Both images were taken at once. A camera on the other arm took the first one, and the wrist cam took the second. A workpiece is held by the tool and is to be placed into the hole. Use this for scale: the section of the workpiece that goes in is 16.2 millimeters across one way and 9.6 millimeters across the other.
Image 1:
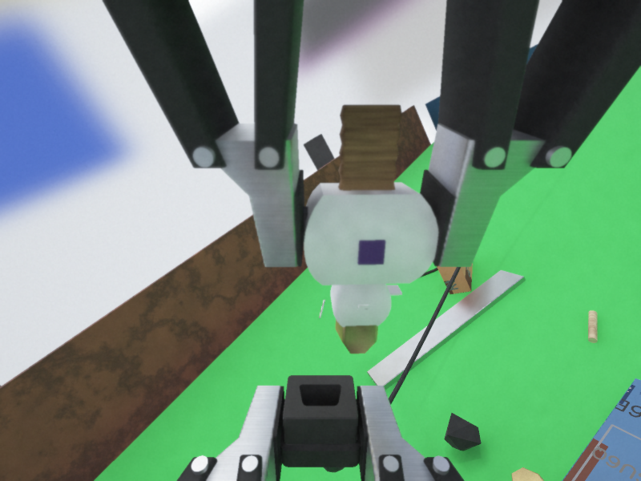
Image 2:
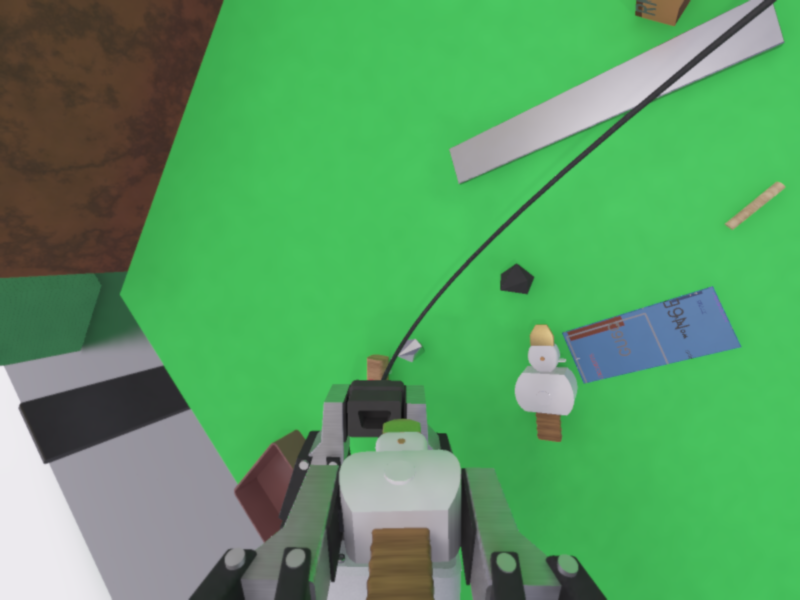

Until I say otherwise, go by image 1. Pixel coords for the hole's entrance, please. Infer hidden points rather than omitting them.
(320, 394)

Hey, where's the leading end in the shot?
(357, 349)

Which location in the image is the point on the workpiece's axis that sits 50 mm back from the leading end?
(364, 225)

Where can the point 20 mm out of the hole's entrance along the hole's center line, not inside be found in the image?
(320, 351)

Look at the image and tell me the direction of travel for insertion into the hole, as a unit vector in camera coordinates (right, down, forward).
[0.00, 0.94, 0.34]

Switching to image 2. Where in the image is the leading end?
(402, 423)

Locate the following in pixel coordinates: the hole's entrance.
(374, 419)

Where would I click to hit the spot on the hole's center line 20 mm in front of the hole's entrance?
(370, 442)

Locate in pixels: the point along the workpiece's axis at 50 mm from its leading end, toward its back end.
(401, 506)

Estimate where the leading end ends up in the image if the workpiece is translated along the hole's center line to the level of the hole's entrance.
(402, 407)

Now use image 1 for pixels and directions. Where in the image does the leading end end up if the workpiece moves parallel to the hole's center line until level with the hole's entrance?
(355, 380)

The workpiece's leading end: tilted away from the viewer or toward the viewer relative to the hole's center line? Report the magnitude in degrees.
Away, 1.5°

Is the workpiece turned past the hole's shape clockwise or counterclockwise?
counterclockwise

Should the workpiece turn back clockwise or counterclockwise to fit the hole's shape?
clockwise

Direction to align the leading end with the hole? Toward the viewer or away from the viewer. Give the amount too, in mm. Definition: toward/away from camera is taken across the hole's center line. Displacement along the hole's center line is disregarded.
Toward, 7.7 mm

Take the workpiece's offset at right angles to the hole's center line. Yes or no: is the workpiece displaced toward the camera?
No

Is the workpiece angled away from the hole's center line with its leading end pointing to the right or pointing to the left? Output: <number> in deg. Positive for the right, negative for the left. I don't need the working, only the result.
-0.2

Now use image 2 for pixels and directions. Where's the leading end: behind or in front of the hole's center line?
In front

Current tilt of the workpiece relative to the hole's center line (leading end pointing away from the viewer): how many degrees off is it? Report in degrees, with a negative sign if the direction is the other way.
-1.5
